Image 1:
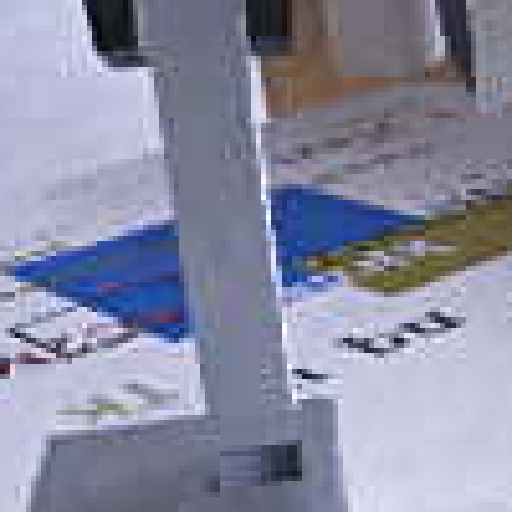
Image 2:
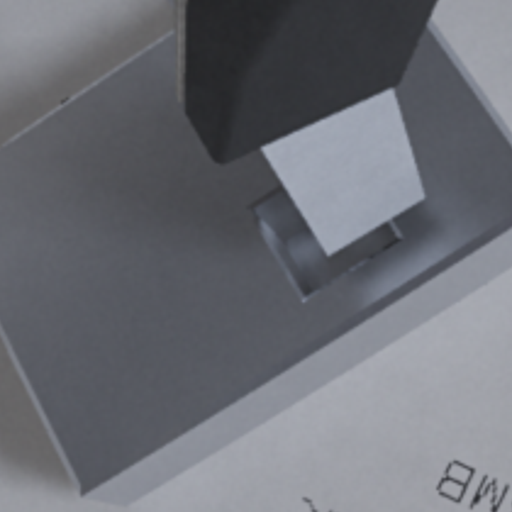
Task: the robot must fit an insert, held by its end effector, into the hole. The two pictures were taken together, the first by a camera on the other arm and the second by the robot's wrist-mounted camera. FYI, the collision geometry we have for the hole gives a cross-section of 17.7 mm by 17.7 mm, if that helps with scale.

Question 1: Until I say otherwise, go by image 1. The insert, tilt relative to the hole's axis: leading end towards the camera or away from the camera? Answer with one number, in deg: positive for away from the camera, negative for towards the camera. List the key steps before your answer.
If it were straight, the insert would be seen about 68° from end-on
It's seen about 71° from end-on
Its upper end leans 71 - 68 = 3° away from the camera, so its leading end points towards the camera
Answer: -3

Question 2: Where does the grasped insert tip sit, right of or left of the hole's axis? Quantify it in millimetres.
right, 1.4 mm

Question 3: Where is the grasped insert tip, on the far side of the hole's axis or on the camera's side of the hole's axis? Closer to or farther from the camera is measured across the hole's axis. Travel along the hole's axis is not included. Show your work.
Image 1: leading end at x=251, y=400, hole at x=256, y=466
Image 2: leading end at x=348, y=181, hole at x=323, y=222
Let g be the gap along the axis, d the offset away from image 1's camera, and s the offset to the right in image 1
s ≈ 1.4 mm
In image 1 it looks 13.5 mm out along the axis: 0.91 g + 0.41 d = 13.5
In image 2 it looks 7.0 mm across the axis (right is positive): 1.0 d - 0.04 s = 7.0
Solving: g = 11.7 mm, d = 7.1 mm
Answer: far side

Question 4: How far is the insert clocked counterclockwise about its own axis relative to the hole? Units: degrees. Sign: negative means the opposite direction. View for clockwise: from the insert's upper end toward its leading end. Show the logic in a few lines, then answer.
Across its leading end, its midline runs from x=208, y=405 to x=293, y=396
Matched to the hole, that would run from x=208, y=405 to x=293, y=395
So it's rolled about 1° clockwise
Answer: -1

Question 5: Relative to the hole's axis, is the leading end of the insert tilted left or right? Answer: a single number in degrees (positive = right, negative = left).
-2

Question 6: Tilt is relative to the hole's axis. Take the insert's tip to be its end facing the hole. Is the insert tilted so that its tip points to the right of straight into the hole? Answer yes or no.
no

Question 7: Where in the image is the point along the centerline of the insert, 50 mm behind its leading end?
x=215, y=158

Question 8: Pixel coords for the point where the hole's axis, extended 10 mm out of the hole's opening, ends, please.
x=248, y=422

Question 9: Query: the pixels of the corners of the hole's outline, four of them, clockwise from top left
x=213, y=455, x=299, y=442, x=301, y=478, x=211, y=491

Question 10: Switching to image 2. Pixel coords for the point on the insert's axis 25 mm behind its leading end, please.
x=322, y=125

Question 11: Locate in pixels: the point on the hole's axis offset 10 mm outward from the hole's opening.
x=309, y=204

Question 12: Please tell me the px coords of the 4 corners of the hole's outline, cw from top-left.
x=251, y=208, x=342, y=150, x=397, y=236, x=303, y=296

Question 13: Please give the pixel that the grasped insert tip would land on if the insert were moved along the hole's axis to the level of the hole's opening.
x=363, y=203

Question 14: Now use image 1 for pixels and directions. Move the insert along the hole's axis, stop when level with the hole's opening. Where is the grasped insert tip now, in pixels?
x=260, y=451

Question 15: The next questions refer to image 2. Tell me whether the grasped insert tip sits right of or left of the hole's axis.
right

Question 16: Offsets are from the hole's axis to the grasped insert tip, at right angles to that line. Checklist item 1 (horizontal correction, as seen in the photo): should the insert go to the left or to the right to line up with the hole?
Left

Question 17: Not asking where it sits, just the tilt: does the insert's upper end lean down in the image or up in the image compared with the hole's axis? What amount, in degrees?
0 deg
